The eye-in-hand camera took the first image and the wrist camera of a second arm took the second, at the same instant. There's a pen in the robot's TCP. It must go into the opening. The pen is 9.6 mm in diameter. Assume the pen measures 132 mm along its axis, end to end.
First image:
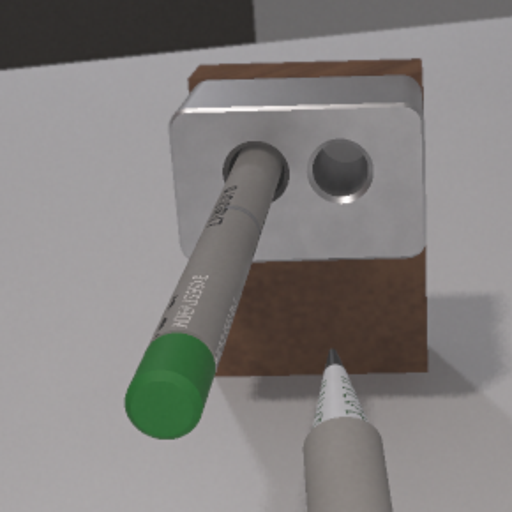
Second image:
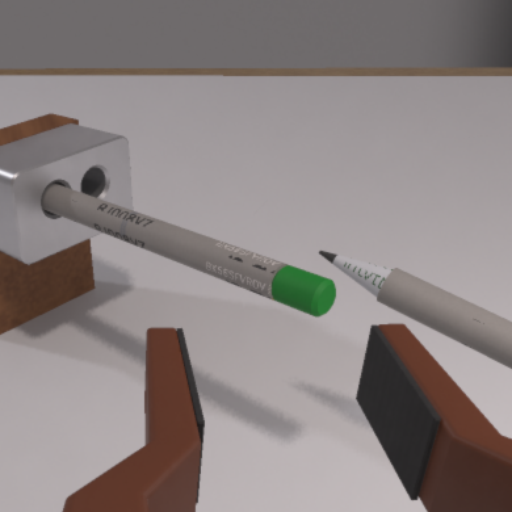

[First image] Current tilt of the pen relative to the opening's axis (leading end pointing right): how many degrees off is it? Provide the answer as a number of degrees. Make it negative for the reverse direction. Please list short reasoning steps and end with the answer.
Leading end at (332, 351)
20 mm back along its center line: (343, 452)
If it were straight, that would be at (324, 422)
The difference has a component of 23.5 px right
At about 8.4 px/mm, that's 23.5 / 8.4 = 2.8 mm
Its back end leans asin(2.8 / 20) = 8° that way, so its leading end points left
Answer: -8
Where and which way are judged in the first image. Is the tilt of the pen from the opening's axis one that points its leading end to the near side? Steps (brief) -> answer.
Leading end at (332, 351)
20 mm back along its center line: (343, 452)
If it were straight, that would be at (324, 422)
The difference has a component of 29.7 px to the far side
At about 7.42 px/mm, that's 29.7 / 7.42 = 4.0 mm
Its back end leans asin(4.0 / 20) = 12° that way, so its leading end points to the near side
Answer: Yes
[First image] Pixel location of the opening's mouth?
(340, 171)
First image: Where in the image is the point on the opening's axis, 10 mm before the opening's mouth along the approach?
(338, 185)
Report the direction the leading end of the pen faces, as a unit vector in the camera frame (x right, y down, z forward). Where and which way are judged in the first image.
[-0.10, -0.56, 0.82]
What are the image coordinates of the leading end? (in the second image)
(319, 251)
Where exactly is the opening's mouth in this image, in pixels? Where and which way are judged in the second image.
(95, 184)
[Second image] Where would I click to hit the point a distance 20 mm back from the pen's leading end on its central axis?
(390, 286)
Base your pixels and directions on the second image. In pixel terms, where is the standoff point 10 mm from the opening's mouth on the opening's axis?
(114, 190)
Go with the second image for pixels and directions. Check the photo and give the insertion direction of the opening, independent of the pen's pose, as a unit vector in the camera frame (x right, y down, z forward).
[-0.63, -0.32, 0.71]
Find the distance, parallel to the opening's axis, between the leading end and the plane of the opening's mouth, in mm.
88.7 mm
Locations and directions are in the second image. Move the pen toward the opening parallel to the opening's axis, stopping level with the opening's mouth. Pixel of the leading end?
(101, 181)
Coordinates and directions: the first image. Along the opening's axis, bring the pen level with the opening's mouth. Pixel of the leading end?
(353, 170)
